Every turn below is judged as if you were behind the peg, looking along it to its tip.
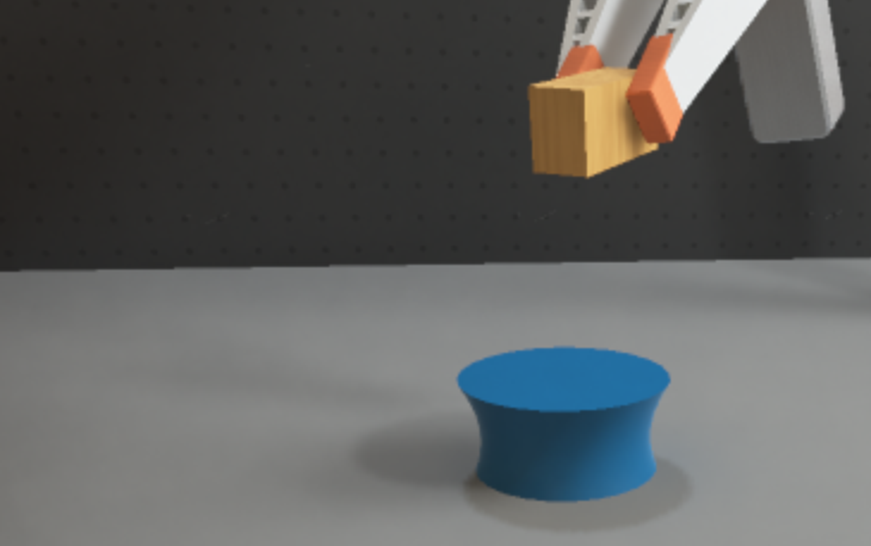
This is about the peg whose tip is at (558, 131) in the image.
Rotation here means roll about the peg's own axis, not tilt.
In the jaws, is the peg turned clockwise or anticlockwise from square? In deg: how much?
9.0° anticlockwise
